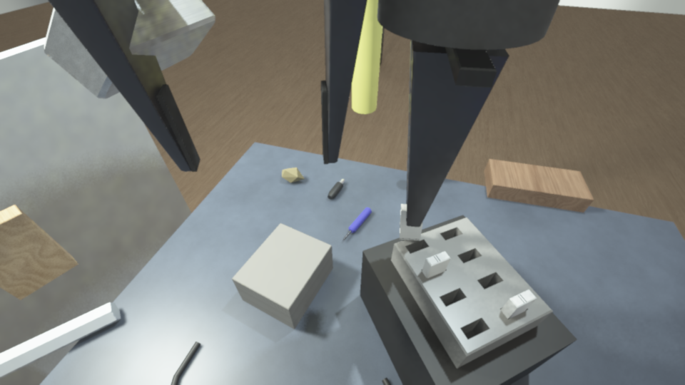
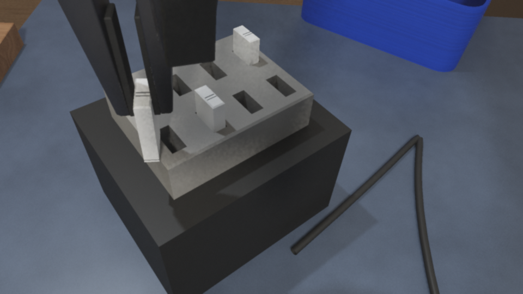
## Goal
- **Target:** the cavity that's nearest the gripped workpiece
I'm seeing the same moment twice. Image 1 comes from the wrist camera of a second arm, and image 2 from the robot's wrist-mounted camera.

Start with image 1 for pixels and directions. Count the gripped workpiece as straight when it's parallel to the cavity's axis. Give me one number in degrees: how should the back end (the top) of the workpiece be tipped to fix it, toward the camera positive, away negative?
-4°
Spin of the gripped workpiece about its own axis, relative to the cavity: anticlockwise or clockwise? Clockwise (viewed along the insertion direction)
Clockwise
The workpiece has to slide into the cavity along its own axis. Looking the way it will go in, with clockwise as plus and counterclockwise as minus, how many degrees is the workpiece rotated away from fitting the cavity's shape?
+30°
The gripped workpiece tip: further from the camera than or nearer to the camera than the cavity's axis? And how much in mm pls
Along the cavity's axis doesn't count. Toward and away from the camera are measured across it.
Further, 6 mm
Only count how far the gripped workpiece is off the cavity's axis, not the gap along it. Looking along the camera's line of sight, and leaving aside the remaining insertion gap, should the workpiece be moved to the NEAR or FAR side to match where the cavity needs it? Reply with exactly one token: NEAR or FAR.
NEAR
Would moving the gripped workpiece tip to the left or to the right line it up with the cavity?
Right
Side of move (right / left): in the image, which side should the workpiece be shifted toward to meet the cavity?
Right
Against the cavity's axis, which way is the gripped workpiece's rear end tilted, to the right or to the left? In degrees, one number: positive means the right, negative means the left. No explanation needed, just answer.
-4
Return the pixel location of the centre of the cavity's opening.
[417, 246]
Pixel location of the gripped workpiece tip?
[409, 236]
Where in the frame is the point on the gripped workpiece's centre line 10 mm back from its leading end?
[410, 229]
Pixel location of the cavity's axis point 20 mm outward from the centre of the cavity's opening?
[421, 229]
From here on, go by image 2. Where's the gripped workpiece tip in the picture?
[152, 148]
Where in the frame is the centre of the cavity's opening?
[170, 138]
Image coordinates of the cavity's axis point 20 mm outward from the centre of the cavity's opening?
[164, 106]
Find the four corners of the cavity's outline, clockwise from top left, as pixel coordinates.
[154, 131], [168, 124], [187, 146], [172, 153]
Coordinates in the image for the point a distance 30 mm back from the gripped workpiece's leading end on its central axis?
[144, 101]
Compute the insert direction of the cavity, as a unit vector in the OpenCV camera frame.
[-0.05, 0.66, 0.75]
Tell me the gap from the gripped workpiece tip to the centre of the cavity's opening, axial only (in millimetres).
1 mm
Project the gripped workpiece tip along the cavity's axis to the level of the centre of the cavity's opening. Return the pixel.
[153, 149]
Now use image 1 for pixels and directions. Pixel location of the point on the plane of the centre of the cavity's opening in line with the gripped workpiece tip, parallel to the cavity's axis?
[409, 237]
